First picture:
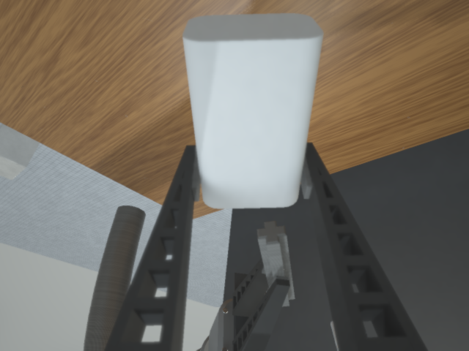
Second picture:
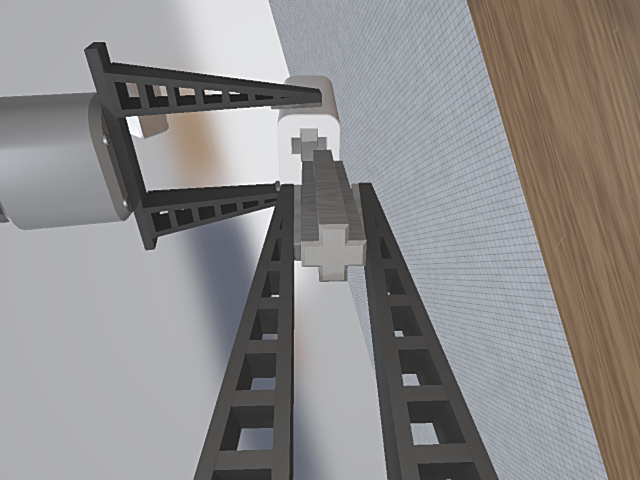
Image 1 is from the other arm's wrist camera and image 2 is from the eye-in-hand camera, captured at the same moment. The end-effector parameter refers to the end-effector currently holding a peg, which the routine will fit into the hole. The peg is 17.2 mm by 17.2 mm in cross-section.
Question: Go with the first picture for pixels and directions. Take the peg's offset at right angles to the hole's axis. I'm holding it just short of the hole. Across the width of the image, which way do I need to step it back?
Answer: To the left.
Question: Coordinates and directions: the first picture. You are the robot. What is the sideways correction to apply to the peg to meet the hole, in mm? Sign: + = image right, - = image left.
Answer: -6.8 mm
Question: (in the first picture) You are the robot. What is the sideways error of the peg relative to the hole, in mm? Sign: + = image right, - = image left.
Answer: +6.8 mm
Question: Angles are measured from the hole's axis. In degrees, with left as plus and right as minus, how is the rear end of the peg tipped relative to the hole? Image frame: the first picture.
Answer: -9.5°
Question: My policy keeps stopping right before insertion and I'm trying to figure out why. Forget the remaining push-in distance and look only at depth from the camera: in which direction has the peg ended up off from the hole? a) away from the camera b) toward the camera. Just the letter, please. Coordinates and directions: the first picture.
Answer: a
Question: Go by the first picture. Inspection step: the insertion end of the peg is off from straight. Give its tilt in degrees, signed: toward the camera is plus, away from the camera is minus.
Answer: 1.5°
